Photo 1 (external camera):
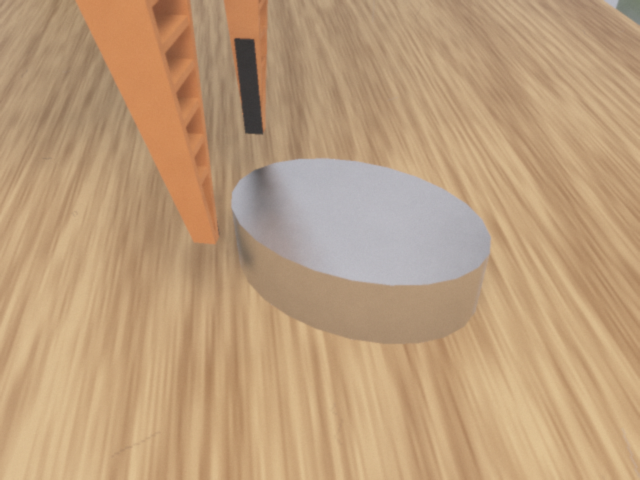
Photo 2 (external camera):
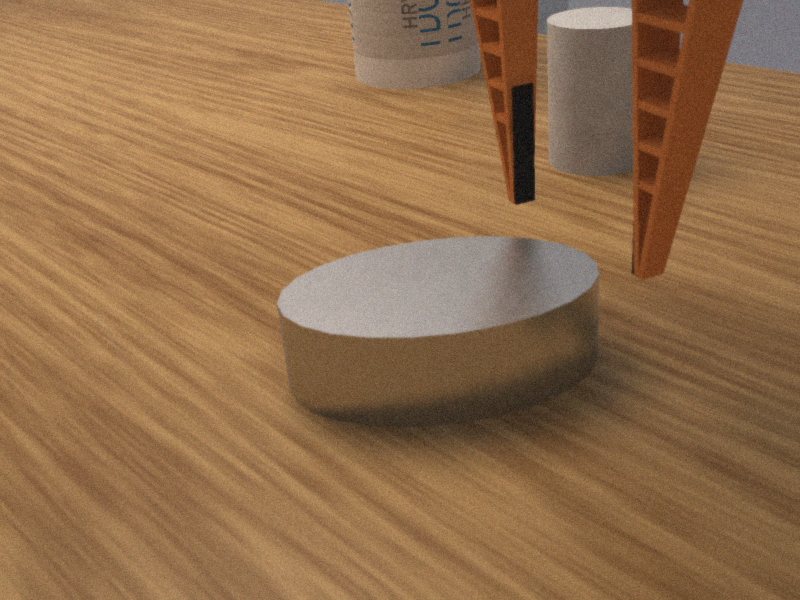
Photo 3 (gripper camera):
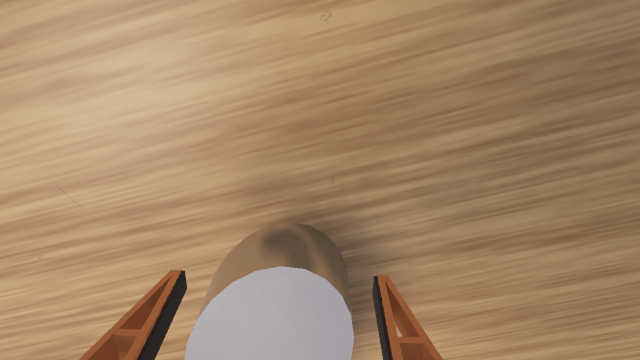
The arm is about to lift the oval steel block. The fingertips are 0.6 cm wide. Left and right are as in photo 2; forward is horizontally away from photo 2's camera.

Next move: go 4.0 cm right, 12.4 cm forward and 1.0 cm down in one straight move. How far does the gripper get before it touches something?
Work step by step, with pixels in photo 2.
Path of the gripper's tip: (579, 233) to (634, 117)
Height above the table: 3.1 cm to 2.1 cm
After 9.3 cm, a finger hits the plastic cylinder at (570, 28).
Answer: About 9.3 cm
